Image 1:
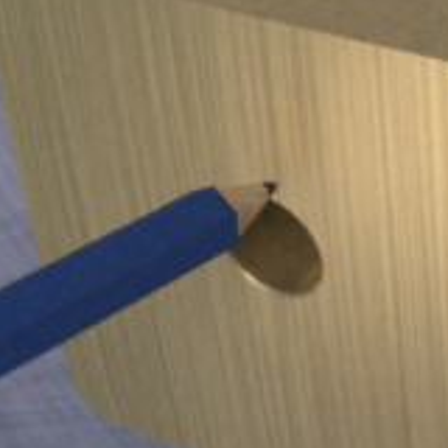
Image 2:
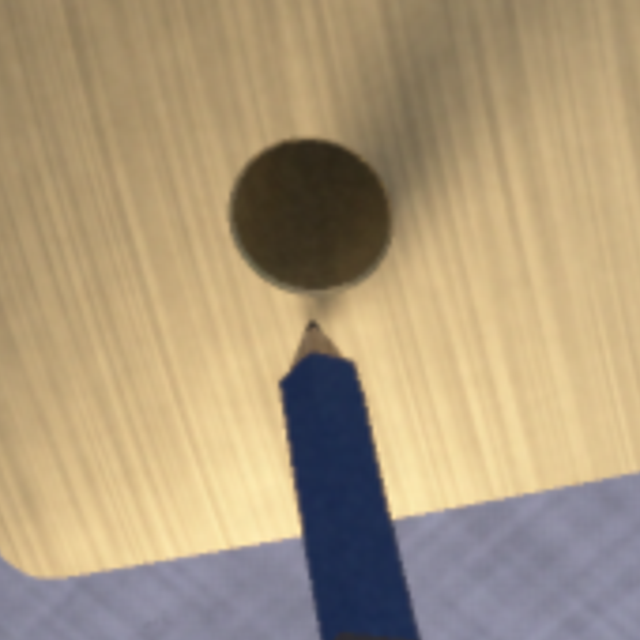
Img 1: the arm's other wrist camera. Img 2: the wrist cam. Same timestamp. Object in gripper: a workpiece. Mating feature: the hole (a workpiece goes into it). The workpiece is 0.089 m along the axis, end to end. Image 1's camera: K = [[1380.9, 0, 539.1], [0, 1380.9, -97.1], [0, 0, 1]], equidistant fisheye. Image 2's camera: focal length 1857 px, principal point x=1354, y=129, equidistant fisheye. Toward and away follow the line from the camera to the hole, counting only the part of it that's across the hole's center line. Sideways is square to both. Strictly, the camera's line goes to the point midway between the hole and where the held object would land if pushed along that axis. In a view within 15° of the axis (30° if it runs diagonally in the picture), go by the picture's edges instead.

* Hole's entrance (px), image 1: x=268, y=246
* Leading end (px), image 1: x=275, y=185
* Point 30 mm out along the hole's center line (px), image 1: x=128, y=389
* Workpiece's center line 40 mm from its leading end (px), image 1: x=22, y=320
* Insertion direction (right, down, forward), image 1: [0.40, -0.37, 0.84]
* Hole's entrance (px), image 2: x=310, y=218
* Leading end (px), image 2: x=311, y=324
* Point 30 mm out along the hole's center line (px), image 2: x=276, y=376
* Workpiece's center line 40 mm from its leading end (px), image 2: x=363, y=601
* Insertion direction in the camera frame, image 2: [-0.40, -0.37, 0.84]
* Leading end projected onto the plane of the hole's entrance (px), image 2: x=312, y=323
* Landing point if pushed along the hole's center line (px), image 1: x=276, y=184
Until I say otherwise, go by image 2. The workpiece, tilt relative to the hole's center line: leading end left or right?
Left
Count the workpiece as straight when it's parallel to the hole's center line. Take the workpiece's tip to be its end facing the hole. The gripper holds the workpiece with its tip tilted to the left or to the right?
The tip is tilted to the left.
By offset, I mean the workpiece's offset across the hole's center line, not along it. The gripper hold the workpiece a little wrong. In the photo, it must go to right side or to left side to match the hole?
Left side
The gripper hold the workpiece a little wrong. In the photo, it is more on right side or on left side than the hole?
Right side
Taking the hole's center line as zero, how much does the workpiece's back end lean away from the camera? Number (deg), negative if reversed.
3
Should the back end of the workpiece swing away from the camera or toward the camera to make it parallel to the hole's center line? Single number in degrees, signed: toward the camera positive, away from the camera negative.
3
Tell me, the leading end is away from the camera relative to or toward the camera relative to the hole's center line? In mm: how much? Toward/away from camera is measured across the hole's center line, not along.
Away, 10.8 mm
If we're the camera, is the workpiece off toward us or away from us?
away from us
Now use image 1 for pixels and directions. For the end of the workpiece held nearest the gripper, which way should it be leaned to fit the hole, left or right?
right
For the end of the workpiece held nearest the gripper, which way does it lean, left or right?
left
